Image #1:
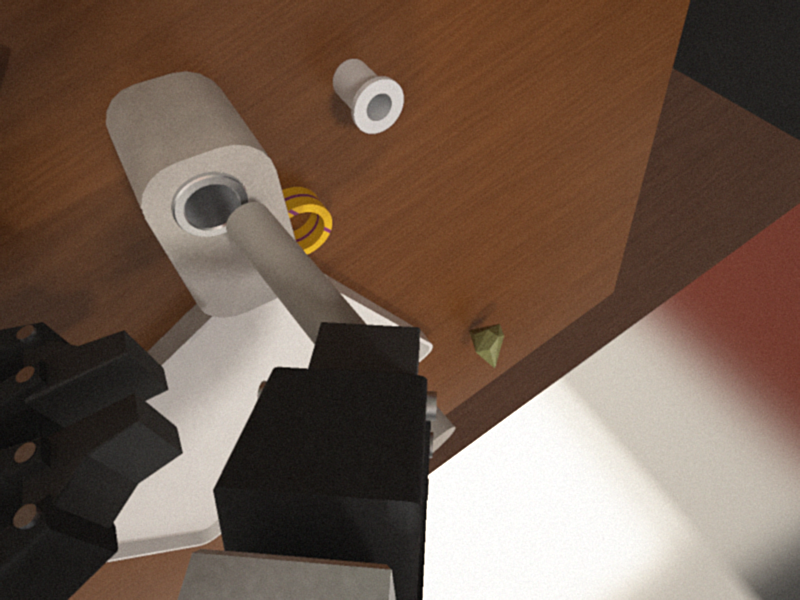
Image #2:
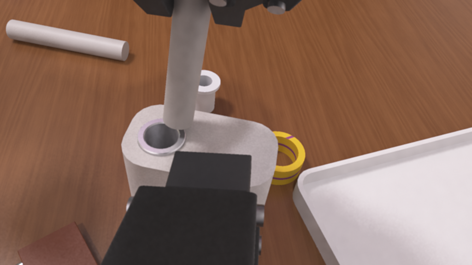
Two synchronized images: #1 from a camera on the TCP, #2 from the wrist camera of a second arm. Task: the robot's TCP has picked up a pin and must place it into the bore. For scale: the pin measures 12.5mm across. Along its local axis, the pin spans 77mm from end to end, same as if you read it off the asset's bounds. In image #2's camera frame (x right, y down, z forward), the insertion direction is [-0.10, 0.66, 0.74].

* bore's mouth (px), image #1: (213, 208)
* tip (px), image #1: (247, 221)
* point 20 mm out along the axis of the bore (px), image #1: (240, 257)
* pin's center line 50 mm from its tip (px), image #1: (357, 354)
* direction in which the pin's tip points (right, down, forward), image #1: [-0.62, -0.68, 0.39]
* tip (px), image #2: (178, 119)
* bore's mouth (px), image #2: (161, 135)
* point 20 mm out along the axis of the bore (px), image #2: (158, 99)
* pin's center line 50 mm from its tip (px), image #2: (192, 3)
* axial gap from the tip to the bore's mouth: 0.004 m
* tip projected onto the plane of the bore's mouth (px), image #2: (178, 125)
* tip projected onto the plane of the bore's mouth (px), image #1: (242, 212)
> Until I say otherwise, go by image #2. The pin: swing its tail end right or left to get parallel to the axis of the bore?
left
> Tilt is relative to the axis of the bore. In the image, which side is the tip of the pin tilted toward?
Left
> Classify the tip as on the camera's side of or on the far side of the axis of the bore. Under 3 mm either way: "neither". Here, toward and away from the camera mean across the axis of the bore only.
far side
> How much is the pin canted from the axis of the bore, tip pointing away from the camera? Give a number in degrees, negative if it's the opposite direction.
-5.5
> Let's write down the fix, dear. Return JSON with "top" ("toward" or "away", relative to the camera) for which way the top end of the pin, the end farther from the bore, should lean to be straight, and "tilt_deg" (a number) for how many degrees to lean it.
{"top": "toward", "tilt_deg": 5.5}
